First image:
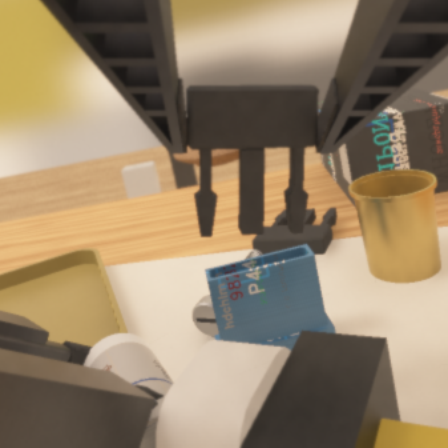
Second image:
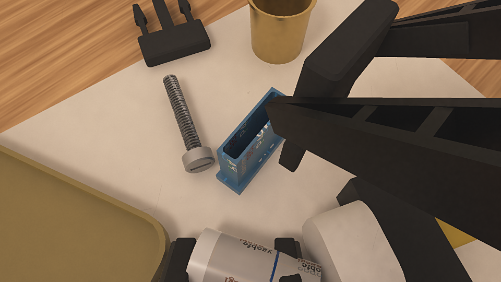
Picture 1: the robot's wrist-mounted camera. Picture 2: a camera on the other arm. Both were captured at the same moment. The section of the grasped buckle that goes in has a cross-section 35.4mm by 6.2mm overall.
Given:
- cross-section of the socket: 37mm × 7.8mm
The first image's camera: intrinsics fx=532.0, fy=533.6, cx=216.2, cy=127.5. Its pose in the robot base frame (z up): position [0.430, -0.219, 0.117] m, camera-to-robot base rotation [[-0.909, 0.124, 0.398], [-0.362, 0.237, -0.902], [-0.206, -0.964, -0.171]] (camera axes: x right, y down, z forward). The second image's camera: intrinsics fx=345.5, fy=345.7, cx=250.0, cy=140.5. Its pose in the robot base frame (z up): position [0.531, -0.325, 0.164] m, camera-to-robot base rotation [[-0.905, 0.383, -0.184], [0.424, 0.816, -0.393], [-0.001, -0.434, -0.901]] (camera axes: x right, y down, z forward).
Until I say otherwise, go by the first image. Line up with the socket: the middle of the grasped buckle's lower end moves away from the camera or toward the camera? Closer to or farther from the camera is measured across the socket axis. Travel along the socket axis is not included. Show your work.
The first image: lower end at (250, 232), socket at (258, 262)
The second image: lower end at (309, 137), socket at (255, 123)
Let g be the gap along the axis, d the offset away from the first image's camera, and s the offset to the right in the first image
s ≈ -0.5 mm
In the first image it looks 9.4 mm out along the axis: 0.91 g + 0.42 d = 9.4
In the second image it looks 19.1 mm across the axis (right is positive): -0.76 d + 0.66 s = 19.1
Solving: g = 22.1 mm, d = -25.6 mm
Answer: away
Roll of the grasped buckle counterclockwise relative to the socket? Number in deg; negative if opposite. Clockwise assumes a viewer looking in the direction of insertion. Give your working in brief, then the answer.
Across its lower end, its midline runs from (200, 234) to (300, 230)
Matched to the socket, that would run from (200, 233) to (300, 230)
So it's rolled about 0°
Answer: 0
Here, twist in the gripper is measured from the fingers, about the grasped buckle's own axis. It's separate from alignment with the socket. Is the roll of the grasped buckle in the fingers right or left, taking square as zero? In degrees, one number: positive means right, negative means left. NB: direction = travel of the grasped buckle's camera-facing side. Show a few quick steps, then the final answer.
Across its lower end, its midline runs from (200, 234) to (300, 230)
Square in the fingers, that would run from (199, 232) to (301, 232)
So it's rolled about 6° right
Answer: 6
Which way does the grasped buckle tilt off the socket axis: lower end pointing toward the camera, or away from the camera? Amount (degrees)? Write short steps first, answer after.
If it were straight, the grasped buckle would be seen about 69° from end-on
It's seen about 70° from end-on
Its tail end leans 70 - 69 = 1° away from the camera, so its lower end points toward the camera
Answer: toward, 1 deg
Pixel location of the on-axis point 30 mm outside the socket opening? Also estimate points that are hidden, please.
(242, 184)
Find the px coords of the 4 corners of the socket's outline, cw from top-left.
(208, 269), (304, 246), (309, 254), (210, 278)
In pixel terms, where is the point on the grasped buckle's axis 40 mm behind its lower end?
(252, 104)
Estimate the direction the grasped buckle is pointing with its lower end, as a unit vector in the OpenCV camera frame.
[0.00, 0.99, 0.15]
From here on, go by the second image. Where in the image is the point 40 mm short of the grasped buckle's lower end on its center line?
(350, 47)
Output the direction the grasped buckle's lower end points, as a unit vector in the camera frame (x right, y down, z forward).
[-0.12, 0.57, 0.81]
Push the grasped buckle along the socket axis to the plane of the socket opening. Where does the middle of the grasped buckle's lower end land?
(301, 161)
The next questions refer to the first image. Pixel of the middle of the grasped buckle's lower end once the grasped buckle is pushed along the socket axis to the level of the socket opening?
(264, 296)
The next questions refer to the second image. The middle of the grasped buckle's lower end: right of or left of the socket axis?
right
